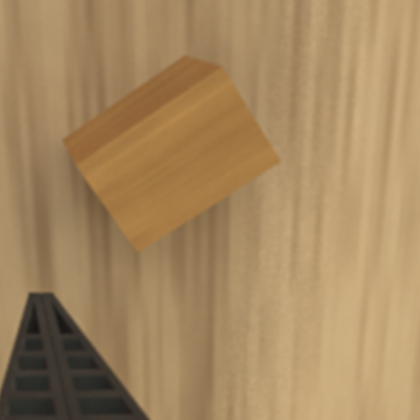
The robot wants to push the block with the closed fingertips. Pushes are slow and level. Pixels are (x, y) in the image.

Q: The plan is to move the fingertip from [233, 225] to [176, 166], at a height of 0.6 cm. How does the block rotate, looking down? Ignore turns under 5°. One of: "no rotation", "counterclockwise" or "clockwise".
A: no rotation
